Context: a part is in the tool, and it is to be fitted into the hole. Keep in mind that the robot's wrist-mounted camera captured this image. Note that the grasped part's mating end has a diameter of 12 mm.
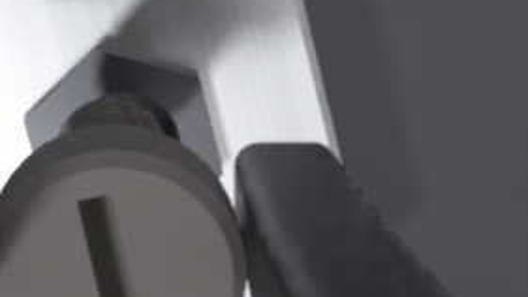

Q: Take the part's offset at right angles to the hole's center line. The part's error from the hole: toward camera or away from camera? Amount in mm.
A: Toward camera, 3 mm.

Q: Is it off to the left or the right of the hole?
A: left

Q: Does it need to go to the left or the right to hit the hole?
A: right

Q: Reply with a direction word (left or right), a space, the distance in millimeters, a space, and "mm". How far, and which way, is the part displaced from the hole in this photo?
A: left 1 mm
